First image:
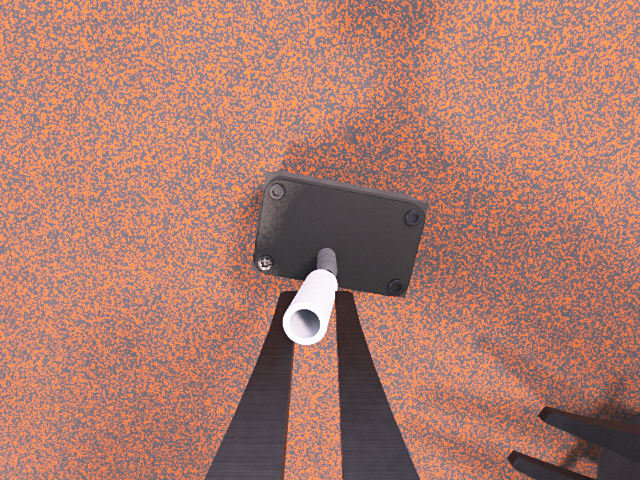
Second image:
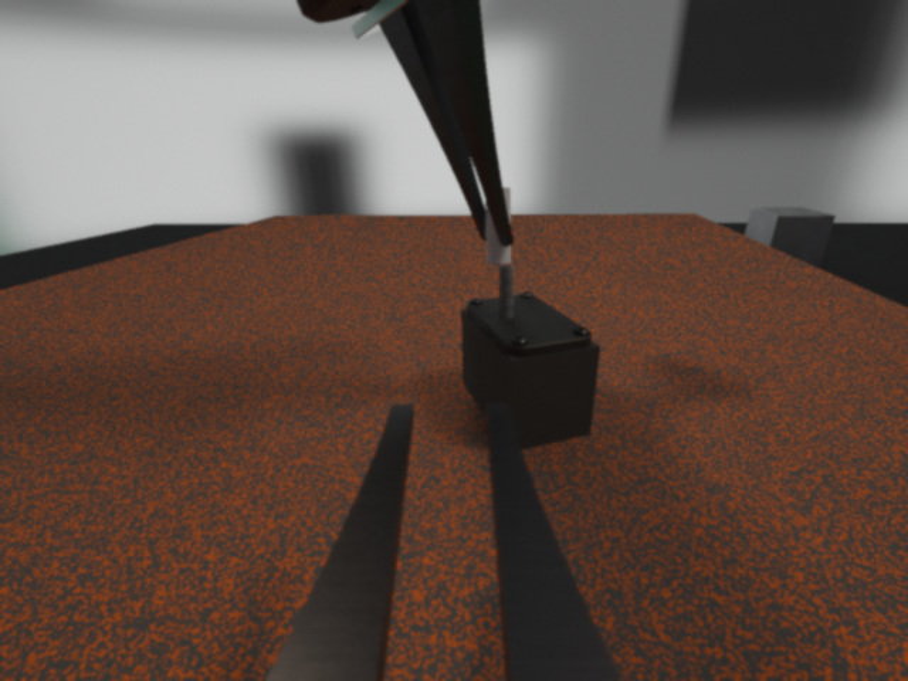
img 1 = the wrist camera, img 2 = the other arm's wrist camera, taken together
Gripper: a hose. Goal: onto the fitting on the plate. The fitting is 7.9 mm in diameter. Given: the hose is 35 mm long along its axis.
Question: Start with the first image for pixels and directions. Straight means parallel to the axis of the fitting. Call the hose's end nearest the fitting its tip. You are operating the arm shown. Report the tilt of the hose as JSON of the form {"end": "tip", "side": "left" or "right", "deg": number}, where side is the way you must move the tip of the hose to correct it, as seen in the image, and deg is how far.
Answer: {"end": "tip", "side": "left", "deg": 6.8}

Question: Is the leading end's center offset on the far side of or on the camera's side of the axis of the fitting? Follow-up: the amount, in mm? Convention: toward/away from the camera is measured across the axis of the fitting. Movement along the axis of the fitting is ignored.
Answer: 3.1 mm to the far side

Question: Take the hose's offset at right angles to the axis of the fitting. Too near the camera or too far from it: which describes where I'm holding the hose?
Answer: Too far from it.

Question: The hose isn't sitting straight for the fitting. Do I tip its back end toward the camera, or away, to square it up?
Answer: Away
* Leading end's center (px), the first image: [321, 285]
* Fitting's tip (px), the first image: [327, 275]
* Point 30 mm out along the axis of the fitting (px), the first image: [328, 308]
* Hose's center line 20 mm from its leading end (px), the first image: [313, 304]
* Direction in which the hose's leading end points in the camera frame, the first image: [0.13, -0.17, 0.98]
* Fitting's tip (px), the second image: [506, 266]
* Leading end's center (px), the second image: [498, 263]
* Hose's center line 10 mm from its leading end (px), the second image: [498, 242]
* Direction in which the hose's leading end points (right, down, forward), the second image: [0.04, 0.96, 0.28]
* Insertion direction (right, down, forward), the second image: [0.03, 0.91, 0.40]
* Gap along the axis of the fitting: 1.7 mm
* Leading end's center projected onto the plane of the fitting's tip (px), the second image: [498, 266]
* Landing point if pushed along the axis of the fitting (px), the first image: [321, 283]
